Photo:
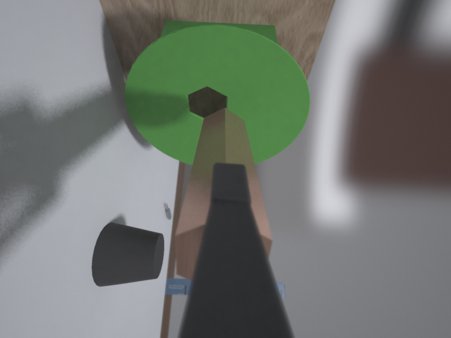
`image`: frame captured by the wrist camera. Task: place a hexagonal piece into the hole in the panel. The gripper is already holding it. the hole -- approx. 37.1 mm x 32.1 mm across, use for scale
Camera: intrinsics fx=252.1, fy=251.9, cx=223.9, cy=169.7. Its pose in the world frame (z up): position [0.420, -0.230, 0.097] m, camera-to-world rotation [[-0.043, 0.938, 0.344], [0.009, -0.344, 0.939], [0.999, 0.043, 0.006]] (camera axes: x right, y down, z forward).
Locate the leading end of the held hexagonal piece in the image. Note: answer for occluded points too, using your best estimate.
[223, 130]
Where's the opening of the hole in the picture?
[207, 105]
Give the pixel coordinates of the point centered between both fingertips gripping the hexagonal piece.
[224, 225]
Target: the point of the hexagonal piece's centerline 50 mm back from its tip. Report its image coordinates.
[223, 157]
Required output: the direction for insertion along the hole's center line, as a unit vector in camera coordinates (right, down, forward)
[0.03, -0.82, 0.57]
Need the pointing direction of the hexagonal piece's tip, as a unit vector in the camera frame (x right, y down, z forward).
[0.00, -0.47, 0.88]
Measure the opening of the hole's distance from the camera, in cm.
22.2 cm
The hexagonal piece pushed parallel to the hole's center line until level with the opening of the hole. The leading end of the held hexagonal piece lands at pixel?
[224, 106]
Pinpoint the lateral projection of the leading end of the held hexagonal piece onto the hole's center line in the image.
[204, 129]
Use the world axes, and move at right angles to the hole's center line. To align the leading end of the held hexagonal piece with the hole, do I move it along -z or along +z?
-z
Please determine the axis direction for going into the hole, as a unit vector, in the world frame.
[-0.58, 0.82, 0.00]
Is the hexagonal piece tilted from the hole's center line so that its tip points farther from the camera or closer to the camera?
Farther
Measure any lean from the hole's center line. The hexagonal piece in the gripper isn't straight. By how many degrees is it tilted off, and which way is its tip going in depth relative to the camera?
27°, tip away from the camera
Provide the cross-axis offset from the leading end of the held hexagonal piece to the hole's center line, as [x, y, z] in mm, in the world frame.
[-0.1, -0.1, -14.6]
